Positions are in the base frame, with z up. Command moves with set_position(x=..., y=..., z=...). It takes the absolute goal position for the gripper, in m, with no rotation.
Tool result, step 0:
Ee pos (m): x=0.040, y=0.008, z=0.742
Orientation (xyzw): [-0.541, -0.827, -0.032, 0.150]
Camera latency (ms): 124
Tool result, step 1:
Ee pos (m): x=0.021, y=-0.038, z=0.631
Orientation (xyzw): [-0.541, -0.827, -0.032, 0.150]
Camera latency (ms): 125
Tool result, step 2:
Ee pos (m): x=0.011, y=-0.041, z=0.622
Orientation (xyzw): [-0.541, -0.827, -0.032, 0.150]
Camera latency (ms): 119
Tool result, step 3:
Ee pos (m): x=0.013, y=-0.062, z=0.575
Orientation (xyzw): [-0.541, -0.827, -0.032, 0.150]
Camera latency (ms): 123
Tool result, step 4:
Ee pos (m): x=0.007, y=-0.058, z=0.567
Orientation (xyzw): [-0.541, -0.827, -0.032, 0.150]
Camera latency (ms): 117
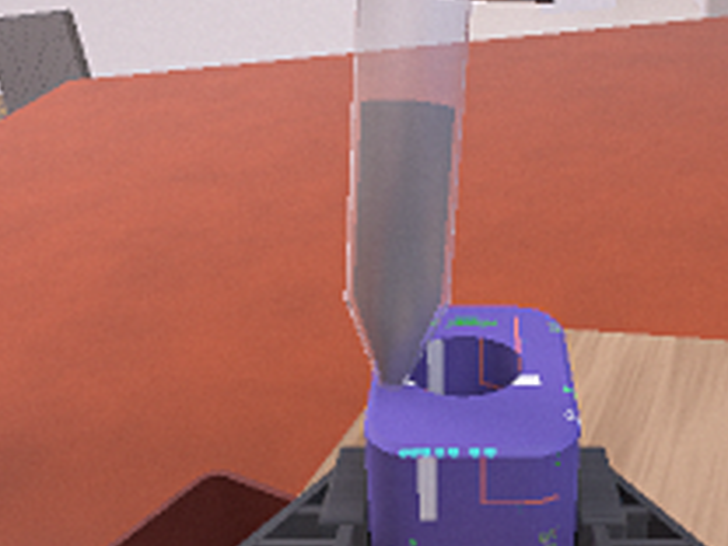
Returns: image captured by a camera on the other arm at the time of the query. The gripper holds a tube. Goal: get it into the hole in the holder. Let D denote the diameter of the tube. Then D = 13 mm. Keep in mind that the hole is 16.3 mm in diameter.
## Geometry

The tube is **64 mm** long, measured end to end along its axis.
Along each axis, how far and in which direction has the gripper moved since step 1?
x=-0.014, y=-0.020, z=-0.064
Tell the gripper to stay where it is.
set_position(x=0.007, y=-0.058, z=0.567)
